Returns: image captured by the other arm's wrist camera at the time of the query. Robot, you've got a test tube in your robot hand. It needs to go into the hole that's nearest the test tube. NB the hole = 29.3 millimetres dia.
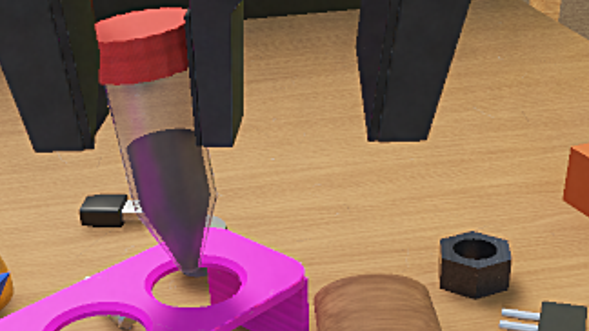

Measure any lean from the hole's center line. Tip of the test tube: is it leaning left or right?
Right.

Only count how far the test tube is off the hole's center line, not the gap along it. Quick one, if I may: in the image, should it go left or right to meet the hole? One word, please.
right

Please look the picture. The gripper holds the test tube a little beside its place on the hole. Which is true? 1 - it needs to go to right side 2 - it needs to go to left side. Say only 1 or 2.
1

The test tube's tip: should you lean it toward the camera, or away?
away

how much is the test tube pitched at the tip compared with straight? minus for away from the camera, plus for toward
+2°
